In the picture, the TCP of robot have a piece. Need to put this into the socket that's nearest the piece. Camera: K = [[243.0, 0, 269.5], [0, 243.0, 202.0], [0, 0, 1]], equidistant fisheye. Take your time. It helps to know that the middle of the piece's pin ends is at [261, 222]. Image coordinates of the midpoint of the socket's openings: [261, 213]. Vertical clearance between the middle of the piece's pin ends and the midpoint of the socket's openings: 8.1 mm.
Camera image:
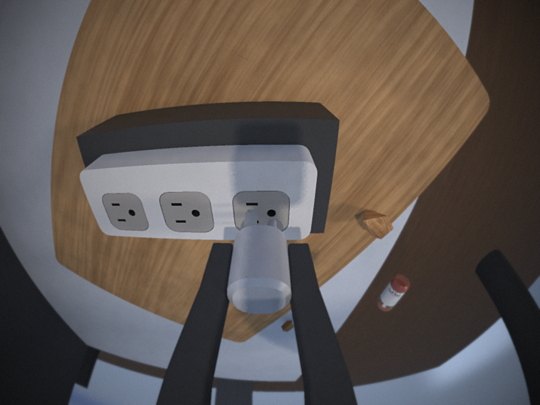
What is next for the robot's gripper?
It's lined up and straight, so push it straight in.
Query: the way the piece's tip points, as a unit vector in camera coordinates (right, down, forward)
[-0.01, -0.55, 0.84]
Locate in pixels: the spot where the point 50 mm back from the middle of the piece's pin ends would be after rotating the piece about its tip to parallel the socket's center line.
[259, 298]
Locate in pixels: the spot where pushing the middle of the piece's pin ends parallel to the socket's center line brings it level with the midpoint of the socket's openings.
[261, 213]
